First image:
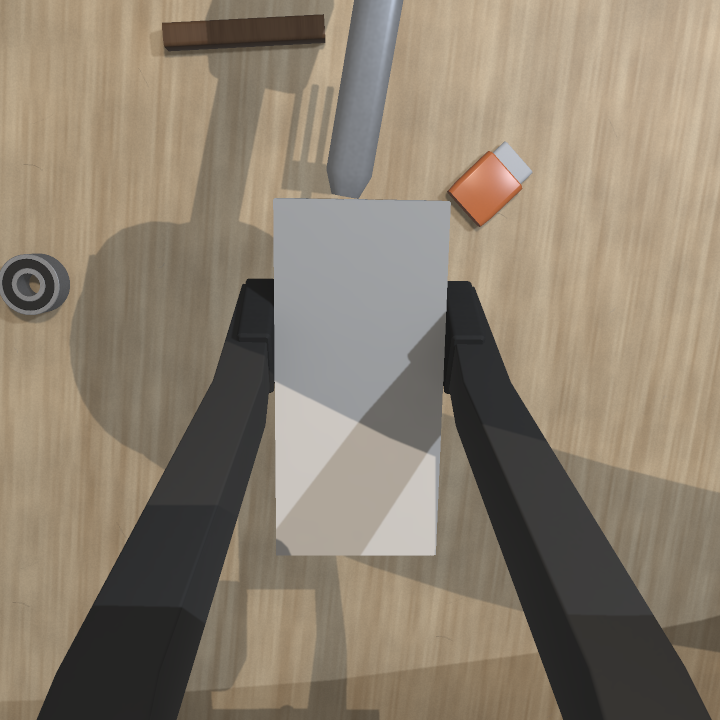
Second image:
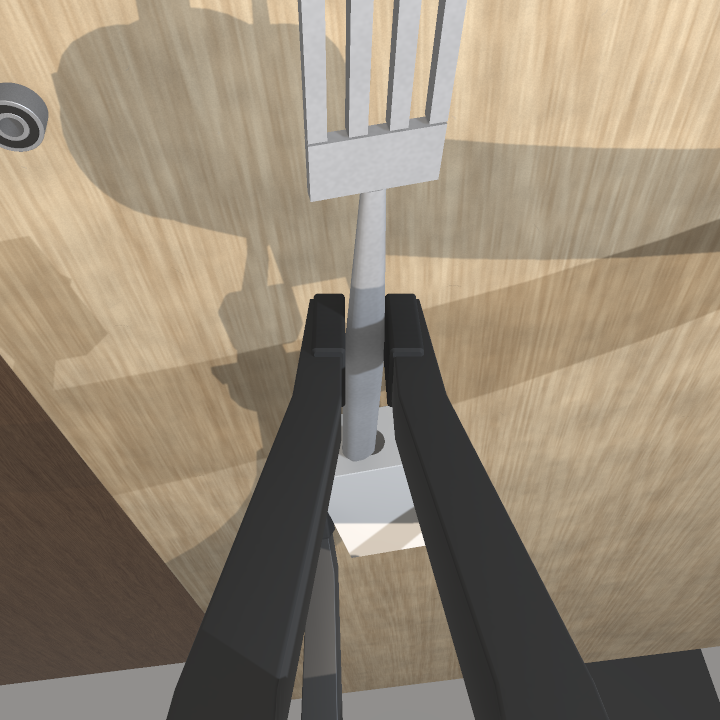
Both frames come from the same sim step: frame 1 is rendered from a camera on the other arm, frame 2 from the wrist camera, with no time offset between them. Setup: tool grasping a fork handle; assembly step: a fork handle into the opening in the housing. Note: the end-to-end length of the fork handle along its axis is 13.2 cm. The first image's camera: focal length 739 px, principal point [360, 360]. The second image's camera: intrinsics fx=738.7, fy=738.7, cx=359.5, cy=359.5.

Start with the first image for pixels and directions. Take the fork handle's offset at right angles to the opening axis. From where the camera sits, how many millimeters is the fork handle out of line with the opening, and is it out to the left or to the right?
1.9 mm, to the left
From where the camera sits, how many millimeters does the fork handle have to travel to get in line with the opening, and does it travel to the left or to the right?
1.9 mm, to the right
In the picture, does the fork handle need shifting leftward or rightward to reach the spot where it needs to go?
It needs shifting rightward.
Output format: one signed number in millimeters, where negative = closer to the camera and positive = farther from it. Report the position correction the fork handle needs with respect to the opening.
3.2
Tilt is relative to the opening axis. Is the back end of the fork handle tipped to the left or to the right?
right
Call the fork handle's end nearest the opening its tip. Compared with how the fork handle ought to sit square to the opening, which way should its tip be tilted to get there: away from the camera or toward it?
Toward it
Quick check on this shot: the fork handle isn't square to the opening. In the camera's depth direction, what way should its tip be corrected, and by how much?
Toward the camera, 2°
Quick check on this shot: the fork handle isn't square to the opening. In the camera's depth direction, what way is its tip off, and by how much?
Away from the camera, 2°
